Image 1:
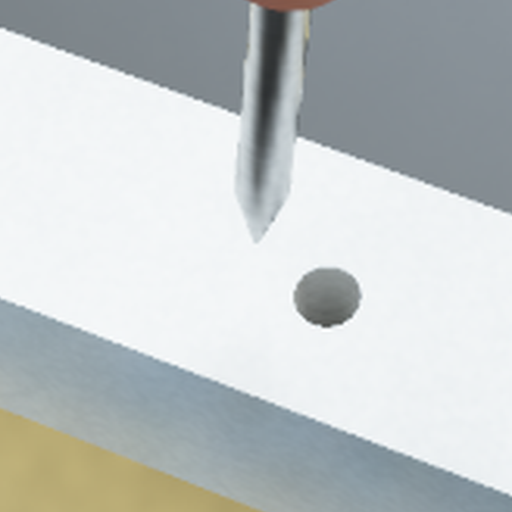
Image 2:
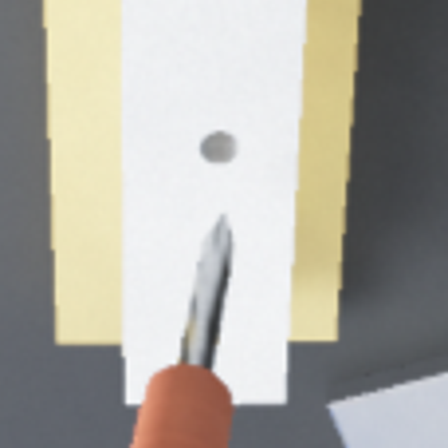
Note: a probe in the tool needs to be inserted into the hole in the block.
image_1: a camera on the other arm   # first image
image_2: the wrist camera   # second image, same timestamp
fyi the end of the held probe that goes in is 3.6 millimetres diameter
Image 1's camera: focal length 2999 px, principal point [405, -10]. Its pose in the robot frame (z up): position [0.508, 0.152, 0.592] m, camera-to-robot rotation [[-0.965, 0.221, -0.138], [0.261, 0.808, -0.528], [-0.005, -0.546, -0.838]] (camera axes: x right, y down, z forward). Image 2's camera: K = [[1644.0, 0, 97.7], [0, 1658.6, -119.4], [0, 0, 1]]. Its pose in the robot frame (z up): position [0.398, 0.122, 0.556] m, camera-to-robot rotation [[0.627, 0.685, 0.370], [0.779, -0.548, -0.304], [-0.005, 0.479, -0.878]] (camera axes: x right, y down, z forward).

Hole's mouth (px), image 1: [327, 296]
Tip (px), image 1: [256, 240]
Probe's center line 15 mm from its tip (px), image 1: [272, 91]
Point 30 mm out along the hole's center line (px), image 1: [313, 54]
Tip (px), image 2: [224, 213]
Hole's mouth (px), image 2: [219, 148]
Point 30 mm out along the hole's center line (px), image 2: [239, 356]
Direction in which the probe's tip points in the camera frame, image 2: [0.19, -0.44, 0.88]
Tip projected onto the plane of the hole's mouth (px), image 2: [221, 183]
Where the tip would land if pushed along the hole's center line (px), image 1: [260, 276]

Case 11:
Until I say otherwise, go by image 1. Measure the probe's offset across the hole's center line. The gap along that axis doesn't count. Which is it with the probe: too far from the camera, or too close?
Too far from the camera, 1.9 mm.

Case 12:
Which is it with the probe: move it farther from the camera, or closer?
Move it closer to the camera, 1.9 mm.

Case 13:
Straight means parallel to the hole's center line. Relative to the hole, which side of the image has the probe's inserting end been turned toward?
Left

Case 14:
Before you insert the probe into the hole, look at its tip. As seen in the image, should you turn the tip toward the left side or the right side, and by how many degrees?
The right side, 7 degrees

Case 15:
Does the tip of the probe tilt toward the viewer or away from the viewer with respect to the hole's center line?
Toward

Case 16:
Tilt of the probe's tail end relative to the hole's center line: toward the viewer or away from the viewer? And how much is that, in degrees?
Away, 8°
